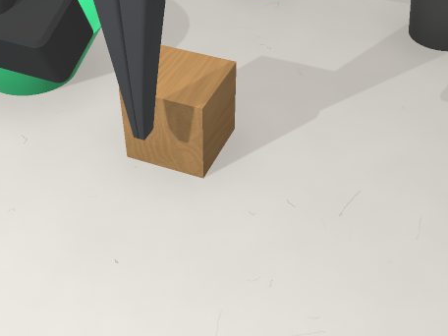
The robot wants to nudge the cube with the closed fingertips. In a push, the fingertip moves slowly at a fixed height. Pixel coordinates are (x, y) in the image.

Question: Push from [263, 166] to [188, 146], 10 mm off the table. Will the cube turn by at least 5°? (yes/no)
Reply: yes

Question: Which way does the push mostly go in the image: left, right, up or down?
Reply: left
